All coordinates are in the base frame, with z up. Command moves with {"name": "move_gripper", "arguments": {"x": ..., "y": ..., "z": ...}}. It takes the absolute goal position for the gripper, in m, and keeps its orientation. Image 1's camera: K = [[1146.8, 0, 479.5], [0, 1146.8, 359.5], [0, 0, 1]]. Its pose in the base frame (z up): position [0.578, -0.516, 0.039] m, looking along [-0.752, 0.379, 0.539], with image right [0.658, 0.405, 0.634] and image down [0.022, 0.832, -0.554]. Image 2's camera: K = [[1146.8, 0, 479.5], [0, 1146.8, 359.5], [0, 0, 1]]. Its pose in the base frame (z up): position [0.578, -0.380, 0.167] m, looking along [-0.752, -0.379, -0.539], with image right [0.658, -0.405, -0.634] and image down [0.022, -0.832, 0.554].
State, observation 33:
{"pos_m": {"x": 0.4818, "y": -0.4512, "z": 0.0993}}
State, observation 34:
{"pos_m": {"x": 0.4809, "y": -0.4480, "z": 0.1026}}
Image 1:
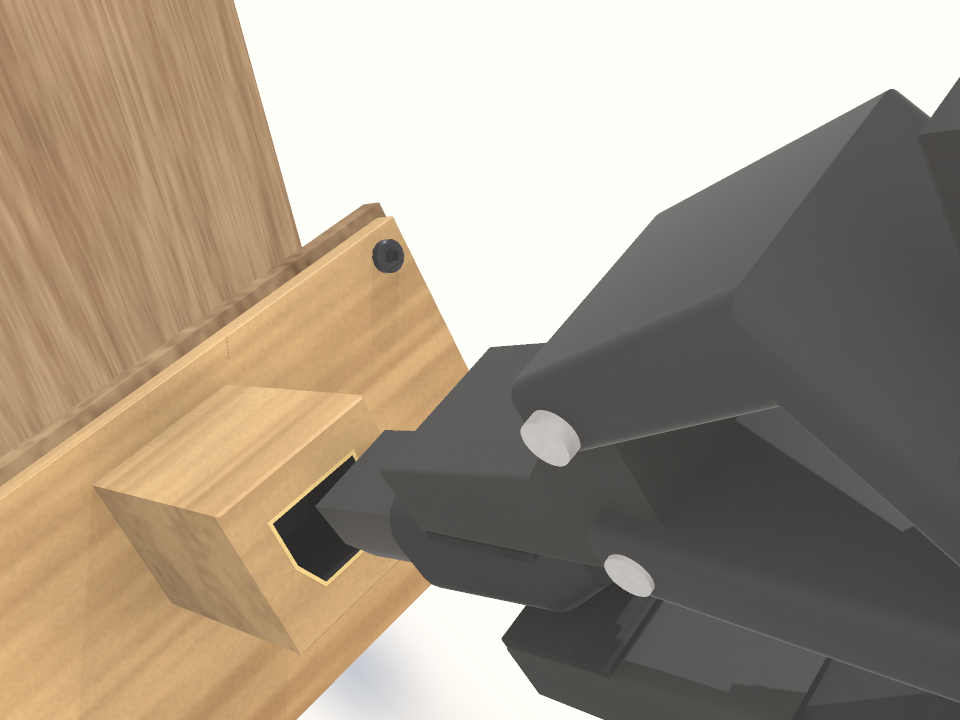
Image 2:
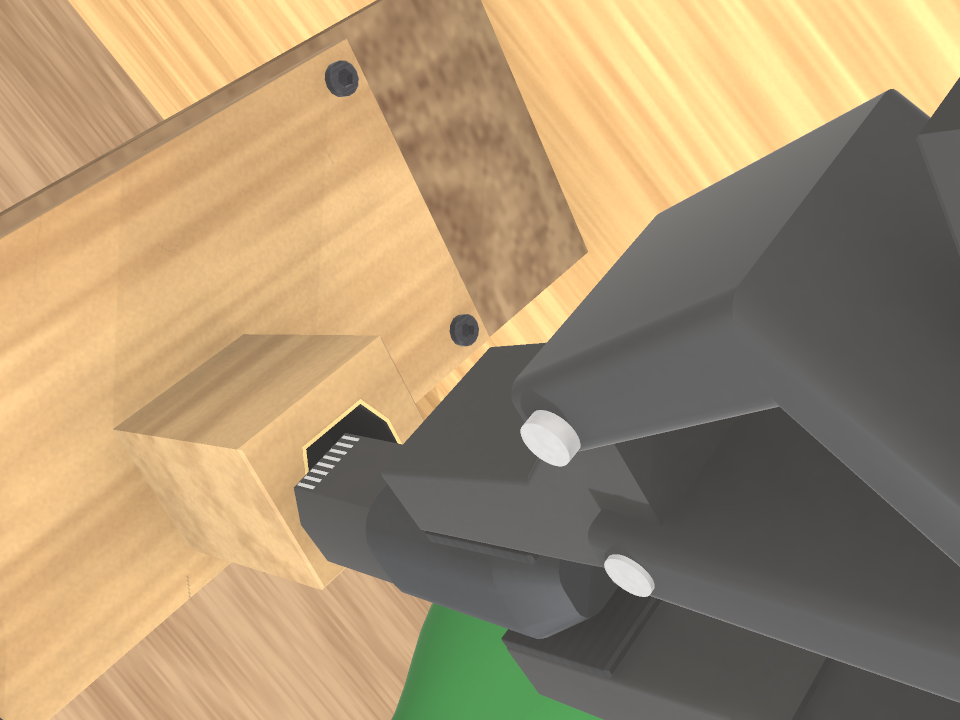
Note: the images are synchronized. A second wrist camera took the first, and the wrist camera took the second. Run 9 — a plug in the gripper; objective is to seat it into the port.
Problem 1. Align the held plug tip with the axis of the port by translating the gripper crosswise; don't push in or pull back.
{"name": "move_gripper", "arguments": {"x": 0.4809, "y": -0.4475, "z": 0.0970}}
